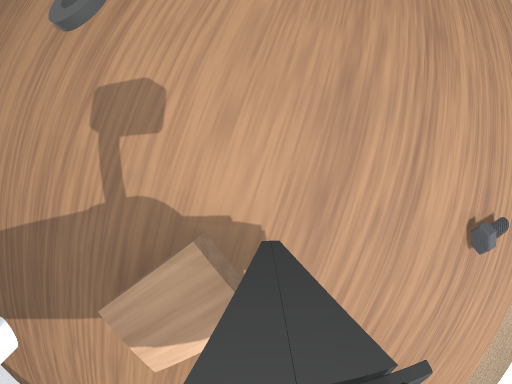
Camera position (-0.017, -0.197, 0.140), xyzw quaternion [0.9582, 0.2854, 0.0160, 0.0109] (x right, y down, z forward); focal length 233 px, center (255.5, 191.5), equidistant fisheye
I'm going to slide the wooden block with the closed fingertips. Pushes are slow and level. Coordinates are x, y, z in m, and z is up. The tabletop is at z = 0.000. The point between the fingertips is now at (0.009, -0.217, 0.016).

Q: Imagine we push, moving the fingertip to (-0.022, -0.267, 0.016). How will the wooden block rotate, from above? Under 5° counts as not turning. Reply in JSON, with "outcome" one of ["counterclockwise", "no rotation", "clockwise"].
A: {"outcome": "counterclockwise"}
